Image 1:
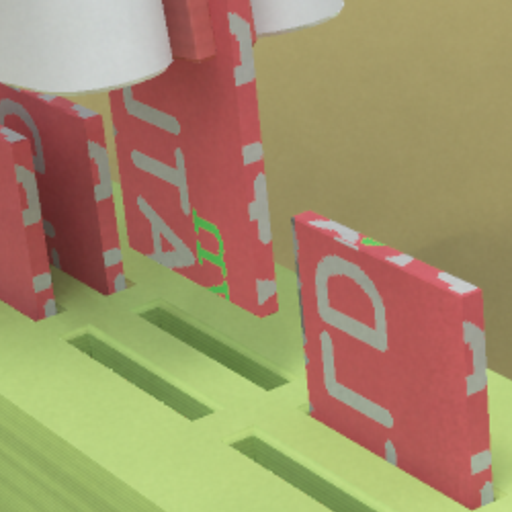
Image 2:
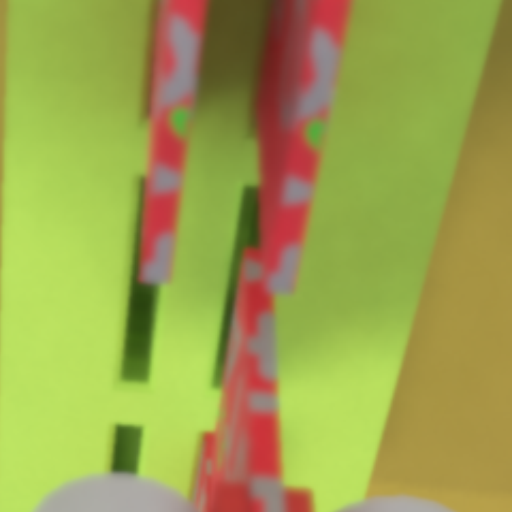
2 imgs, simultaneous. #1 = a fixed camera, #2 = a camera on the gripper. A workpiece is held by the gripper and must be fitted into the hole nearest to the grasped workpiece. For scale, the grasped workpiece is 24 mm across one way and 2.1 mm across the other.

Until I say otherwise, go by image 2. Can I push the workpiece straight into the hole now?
Yes. It's lined up and straight, so push it straight in.
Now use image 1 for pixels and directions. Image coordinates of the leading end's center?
(200,279)
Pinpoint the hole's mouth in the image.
(211,342)
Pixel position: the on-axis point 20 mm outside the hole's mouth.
(188,153)
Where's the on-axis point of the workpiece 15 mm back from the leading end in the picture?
(183,135)
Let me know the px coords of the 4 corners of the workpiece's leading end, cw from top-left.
(129,248), (146,242), (278,312), (260,319)
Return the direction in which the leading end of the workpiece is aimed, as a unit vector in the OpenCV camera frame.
[0.13, 0.87, 0.48]
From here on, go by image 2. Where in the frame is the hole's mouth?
(241,298)
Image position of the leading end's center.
(239,354)
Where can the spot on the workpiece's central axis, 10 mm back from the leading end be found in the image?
(241,446)
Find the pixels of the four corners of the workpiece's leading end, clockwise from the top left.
(244,246), (271,248), (234,450), (211,448)
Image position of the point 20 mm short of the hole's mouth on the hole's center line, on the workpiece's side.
(245,477)
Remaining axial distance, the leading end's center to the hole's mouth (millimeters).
7 mm
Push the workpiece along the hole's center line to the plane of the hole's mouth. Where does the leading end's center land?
(238,298)
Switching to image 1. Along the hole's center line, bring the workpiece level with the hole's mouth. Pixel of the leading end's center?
(208,342)
